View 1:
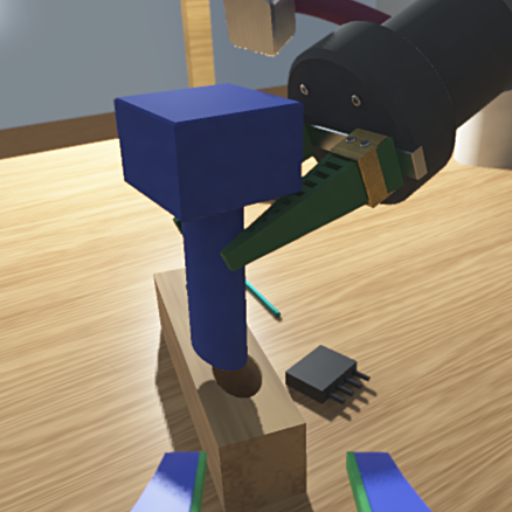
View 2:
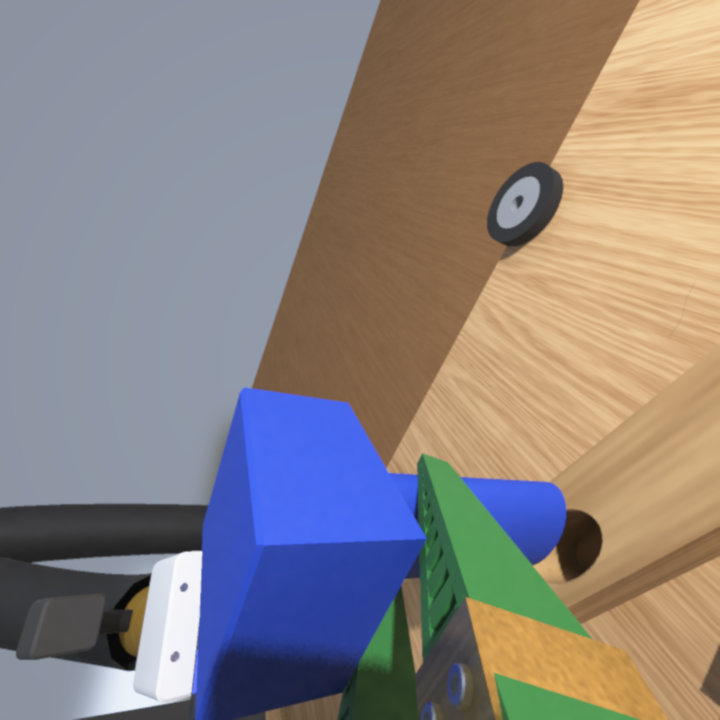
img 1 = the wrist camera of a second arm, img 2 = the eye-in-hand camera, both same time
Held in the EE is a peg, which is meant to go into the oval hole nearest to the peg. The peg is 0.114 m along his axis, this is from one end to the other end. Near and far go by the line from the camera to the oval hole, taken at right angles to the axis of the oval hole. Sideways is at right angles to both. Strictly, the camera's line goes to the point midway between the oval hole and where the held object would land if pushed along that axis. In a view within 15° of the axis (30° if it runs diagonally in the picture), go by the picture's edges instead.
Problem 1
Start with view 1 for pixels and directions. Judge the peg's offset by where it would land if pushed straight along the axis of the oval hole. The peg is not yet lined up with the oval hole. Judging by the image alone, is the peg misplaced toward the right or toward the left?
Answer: Toward the left
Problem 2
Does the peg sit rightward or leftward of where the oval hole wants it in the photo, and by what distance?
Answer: Leftward, 7.5 mm
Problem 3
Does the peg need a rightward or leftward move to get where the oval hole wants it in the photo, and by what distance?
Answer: Rightward, 7.5 mm
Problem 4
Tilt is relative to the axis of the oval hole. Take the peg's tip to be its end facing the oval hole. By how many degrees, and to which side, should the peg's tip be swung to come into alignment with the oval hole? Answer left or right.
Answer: 2 degrees, right
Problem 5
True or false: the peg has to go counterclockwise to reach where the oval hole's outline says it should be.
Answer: False.
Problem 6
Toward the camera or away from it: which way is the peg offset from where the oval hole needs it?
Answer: Away
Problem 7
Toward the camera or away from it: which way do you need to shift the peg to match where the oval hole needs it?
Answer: Toward
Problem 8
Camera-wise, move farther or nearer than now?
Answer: Nearer
